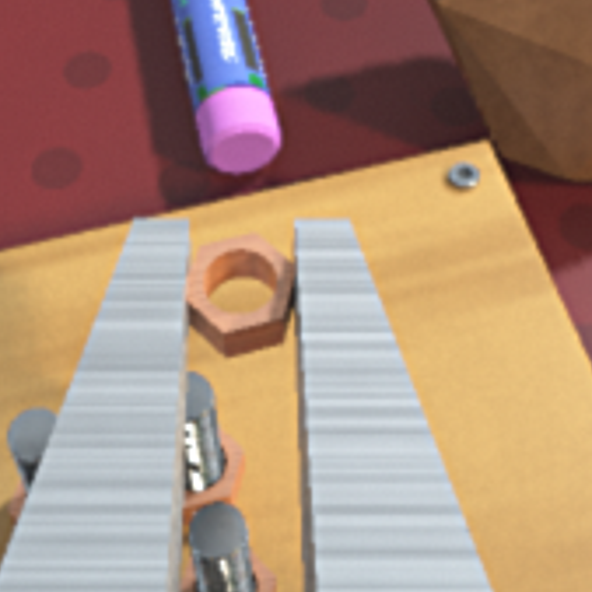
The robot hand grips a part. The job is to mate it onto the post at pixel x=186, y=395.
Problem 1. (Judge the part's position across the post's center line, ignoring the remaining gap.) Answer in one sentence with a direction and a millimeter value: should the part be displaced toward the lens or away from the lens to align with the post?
It should be displaced 1 mm away from the lens.
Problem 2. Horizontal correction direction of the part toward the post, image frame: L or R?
L
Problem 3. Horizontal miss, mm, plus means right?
7 mm
